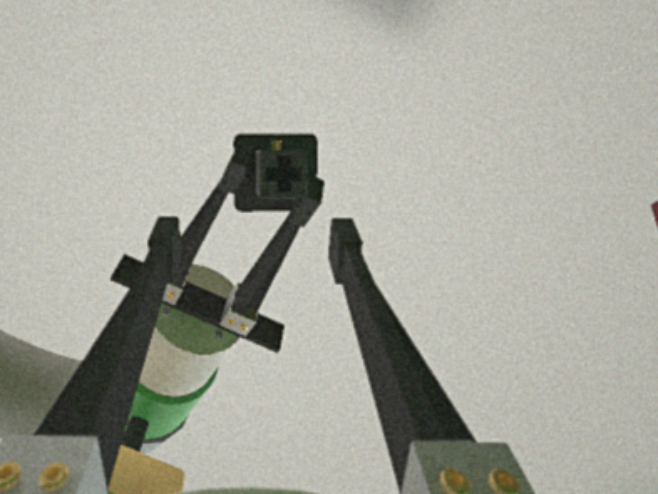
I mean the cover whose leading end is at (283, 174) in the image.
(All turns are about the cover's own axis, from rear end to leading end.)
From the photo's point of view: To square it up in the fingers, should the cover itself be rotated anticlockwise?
No
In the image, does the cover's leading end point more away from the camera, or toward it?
Toward
